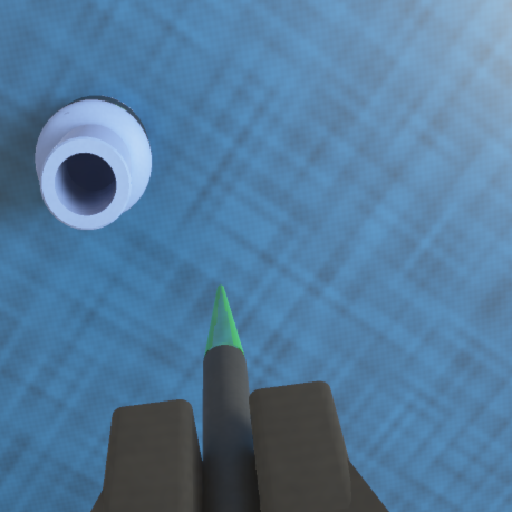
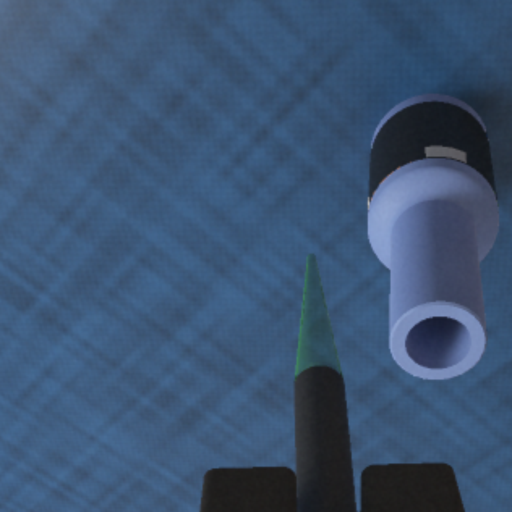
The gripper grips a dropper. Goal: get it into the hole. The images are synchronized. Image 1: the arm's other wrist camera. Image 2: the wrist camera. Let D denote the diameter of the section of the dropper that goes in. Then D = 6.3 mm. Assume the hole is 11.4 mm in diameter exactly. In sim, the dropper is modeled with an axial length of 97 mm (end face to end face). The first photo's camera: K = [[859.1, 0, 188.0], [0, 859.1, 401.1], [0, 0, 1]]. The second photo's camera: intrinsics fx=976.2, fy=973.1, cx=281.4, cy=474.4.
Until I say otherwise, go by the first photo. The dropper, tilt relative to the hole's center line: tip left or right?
Right
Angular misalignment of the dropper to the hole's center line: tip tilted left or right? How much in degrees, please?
Right, 5°
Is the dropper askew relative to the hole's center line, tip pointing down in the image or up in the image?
Up
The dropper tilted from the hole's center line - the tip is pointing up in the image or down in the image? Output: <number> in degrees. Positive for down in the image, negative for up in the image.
-5
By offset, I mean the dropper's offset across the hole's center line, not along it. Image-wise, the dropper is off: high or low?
Low
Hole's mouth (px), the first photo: (85, 184)
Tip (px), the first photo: (220, 288)
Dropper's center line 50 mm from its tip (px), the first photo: (227, 411)
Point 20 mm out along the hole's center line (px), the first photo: (79, 200)
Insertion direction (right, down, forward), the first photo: [-0.06, -0.37, 0.93]
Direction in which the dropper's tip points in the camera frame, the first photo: [0.02, -0.45, 0.90]
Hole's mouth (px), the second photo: (438, 343)
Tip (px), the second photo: (311, 257)
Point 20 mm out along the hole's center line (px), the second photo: (441, 419)
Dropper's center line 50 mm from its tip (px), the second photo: (323, 463)
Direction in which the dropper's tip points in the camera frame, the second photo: [-0.01, -0.65, 0.76]
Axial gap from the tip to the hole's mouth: 7.8 mm
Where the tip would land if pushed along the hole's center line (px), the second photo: (314, 231)
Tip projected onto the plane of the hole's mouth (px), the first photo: (216, 278)
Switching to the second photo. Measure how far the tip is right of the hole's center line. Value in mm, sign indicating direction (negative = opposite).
-21.0
